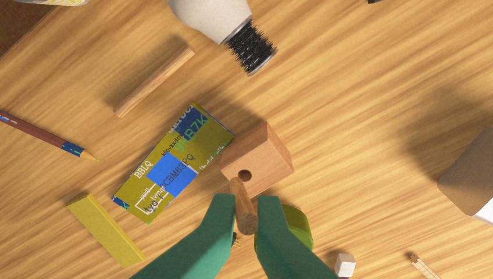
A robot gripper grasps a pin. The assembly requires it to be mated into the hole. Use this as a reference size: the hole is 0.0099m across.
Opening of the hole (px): (244, 175)
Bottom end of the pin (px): (236, 183)
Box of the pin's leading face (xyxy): [229, 176, 242, 189]
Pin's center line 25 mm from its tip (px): (238, 192)
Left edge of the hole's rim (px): (237, 174)
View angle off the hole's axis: 31.3°
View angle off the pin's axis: 12.3°
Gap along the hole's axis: 11.8 mm
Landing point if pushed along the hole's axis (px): (237, 173)
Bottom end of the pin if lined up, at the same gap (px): (243, 185)
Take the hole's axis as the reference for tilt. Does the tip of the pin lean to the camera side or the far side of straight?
It leans to the far side, by 21.7°.
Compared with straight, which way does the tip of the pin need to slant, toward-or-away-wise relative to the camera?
Toward the camera
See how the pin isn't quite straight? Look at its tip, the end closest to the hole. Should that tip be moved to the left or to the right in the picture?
Right
